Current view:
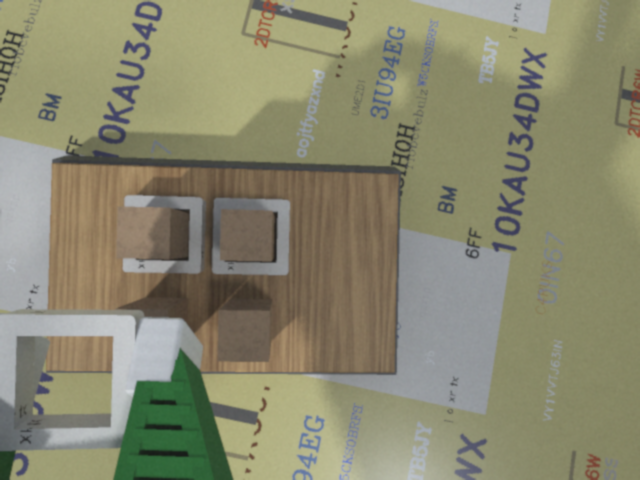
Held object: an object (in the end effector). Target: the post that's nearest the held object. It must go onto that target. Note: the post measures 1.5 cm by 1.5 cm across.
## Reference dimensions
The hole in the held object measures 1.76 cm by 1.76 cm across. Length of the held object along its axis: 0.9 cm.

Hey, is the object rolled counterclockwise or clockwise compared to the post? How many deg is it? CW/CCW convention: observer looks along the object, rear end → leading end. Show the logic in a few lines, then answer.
Across its leading end, its midline runs from [77, 433] to [80, 309]
Matched to the post, that would run from [77, 433] to [80, 309]
So it's rolled about 0°
Final answer: 0°
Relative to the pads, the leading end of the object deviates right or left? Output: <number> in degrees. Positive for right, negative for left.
-8
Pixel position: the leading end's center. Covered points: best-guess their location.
[79, 371]
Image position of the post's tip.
[140, 335]
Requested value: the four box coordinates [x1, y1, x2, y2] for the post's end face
[113, 308, 167, 361]
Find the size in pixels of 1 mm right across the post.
3.5
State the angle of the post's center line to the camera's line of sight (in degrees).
17
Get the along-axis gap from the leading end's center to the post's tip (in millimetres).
42.7
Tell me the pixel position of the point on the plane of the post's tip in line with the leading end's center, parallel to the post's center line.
[136, 335]
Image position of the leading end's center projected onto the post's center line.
[84, 370]
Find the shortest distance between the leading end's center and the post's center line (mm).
1.1
